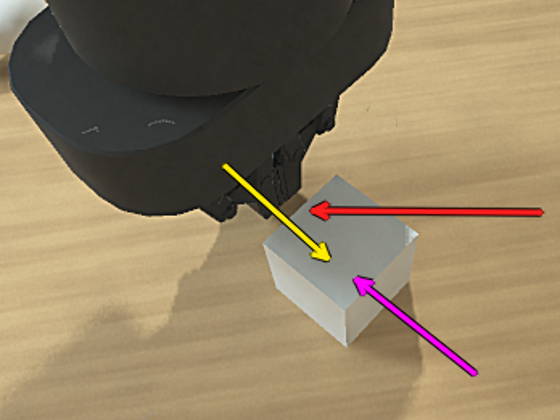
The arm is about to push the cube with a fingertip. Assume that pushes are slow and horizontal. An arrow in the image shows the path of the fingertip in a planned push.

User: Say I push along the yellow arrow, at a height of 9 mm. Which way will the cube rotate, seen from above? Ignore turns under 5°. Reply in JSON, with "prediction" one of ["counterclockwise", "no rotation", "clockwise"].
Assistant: {"prediction": "no rotation"}
